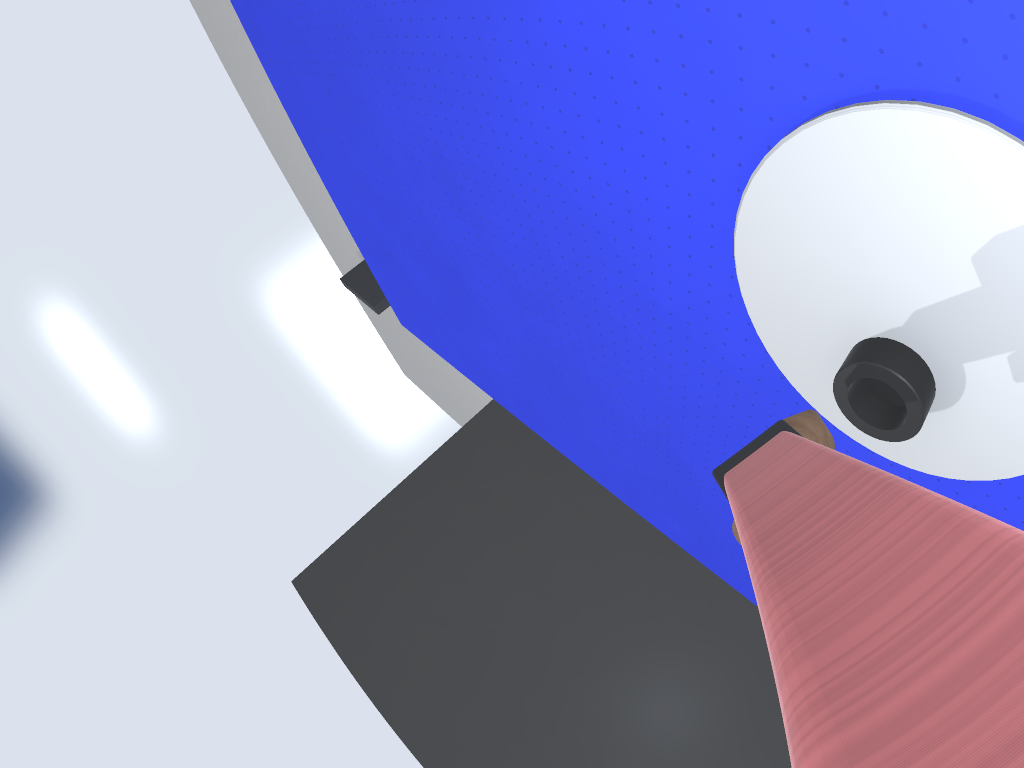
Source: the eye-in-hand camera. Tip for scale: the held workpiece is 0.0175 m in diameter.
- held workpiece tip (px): [811, 416]
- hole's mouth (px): [876, 404]
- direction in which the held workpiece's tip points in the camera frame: [0.58, -0.59, 0.56]
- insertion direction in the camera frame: [0.71, -0.65, 0.27]
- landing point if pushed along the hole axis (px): [826, 392]
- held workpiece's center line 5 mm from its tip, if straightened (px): [802, 429]

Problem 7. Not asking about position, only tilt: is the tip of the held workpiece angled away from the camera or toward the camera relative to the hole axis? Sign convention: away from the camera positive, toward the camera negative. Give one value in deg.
14

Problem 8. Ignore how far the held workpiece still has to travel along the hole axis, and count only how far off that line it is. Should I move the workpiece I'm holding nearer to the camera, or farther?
I should move it nearer.

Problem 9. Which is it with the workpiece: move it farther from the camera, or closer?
Move it closer to the camera, 8 mm.

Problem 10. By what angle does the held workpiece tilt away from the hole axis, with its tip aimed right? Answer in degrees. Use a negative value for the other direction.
-12
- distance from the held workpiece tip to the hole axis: 16 mm
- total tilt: 18°
